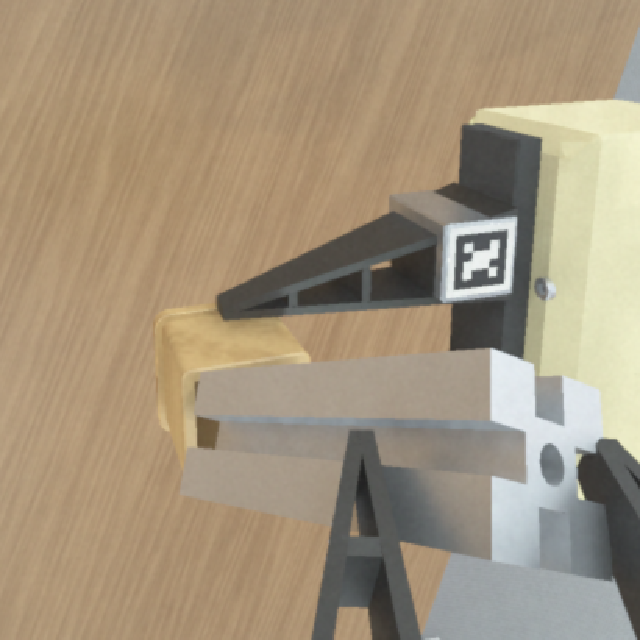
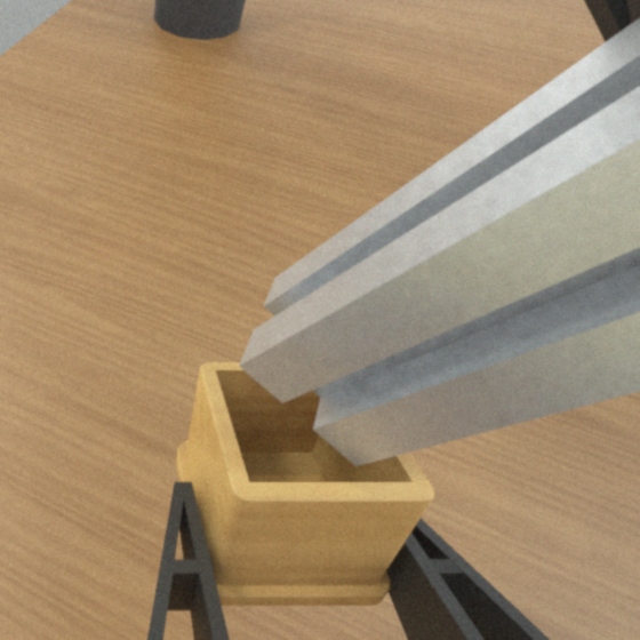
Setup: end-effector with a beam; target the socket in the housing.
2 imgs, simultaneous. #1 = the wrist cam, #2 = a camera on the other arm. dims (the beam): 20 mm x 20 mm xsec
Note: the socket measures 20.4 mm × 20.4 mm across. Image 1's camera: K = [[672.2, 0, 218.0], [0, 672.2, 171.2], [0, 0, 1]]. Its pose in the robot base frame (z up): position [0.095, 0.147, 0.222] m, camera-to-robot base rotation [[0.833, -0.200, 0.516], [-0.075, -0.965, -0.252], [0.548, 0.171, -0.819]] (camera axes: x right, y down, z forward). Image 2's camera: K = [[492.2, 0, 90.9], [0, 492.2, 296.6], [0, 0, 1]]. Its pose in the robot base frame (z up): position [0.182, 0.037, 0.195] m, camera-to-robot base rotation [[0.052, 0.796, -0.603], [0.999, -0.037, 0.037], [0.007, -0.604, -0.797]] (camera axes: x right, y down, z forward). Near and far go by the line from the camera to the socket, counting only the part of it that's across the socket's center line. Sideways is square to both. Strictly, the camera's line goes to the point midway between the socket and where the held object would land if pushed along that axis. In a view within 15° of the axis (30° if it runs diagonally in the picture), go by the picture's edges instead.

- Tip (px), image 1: [237, 441]
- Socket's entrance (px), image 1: [248, 421]
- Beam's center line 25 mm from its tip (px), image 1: [332, 448]
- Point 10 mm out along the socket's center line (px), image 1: [265, 454]
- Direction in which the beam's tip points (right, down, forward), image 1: [-0.54, 0.28, 0.80]
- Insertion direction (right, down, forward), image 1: [-0.25, -0.22, 0.94]
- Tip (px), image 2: [312, 363]
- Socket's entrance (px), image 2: [302, 419]
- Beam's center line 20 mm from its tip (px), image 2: [453, 294]
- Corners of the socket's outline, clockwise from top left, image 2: [215, 370], [343, 370], [412, 482], [249, 482]
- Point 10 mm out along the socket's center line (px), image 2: [320, 366]
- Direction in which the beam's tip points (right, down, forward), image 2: [-0.44, 0.48, 0.76]
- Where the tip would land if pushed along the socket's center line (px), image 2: [300, 398]
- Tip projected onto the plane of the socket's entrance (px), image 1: [227, 419]
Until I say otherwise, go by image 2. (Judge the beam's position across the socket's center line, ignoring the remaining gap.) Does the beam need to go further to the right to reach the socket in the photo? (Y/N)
Y
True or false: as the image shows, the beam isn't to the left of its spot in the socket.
False
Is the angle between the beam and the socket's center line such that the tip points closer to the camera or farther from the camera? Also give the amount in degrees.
5° farther
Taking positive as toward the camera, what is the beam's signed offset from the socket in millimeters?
-4.2 mm
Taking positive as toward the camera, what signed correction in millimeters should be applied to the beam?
+4.2 mm
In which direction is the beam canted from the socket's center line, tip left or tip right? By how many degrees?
34° left
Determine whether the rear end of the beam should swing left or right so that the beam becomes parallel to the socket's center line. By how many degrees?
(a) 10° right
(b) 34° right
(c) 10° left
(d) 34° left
d
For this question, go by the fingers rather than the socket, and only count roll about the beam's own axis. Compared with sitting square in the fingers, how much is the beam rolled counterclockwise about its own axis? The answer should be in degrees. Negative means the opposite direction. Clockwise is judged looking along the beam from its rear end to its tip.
-9
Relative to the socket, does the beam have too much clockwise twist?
Yes.
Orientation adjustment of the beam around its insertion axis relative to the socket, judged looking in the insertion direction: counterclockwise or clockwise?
counterclockwise
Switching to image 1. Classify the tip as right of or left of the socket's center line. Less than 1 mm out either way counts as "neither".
Left
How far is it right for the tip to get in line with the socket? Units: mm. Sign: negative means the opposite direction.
3.4
